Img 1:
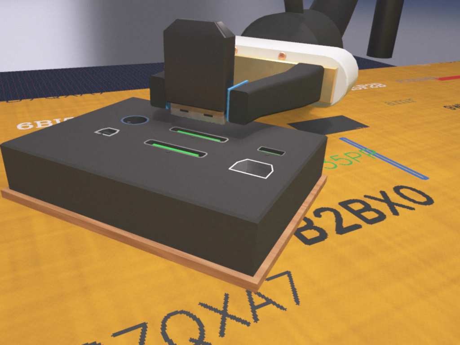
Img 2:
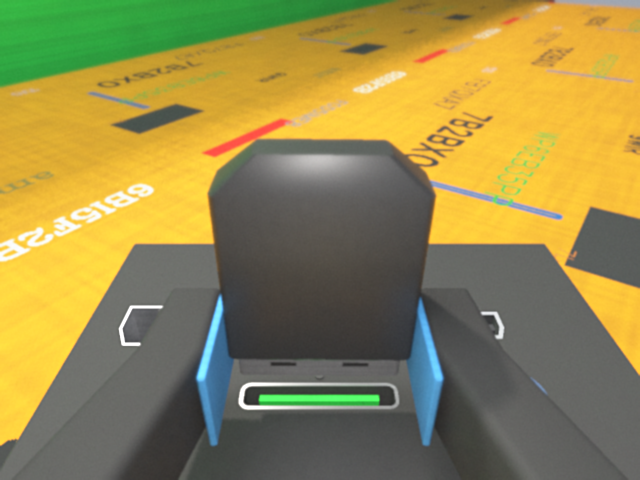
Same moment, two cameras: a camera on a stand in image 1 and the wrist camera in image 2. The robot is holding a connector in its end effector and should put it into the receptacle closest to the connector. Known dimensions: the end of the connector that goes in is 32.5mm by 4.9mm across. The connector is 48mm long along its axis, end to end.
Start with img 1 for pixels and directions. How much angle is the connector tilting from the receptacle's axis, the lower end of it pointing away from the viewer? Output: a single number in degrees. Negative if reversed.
-1
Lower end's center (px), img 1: (198, 118)
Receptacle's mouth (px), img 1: (198, 134)
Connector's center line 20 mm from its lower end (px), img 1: (198, 80)
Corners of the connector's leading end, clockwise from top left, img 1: (169, 114), (174, 112), (228, 122), (223, 125)
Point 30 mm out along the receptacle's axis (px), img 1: (198, 78)
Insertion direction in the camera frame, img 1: [-0.05, 0.90, 0.44]
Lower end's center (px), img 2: (319, 367)
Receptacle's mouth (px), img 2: (319, 395)
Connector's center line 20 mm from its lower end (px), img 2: (320, 291)
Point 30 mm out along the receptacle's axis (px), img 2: (319, 286)
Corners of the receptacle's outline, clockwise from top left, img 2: (245, 385), (393, 385), (396, 406), (241, 406)
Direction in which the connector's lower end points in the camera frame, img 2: [-0.01, 0.84, 0.54]
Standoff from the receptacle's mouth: 8.9 mm
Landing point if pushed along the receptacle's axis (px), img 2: (319, 395)
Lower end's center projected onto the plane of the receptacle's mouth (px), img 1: (198, 134)
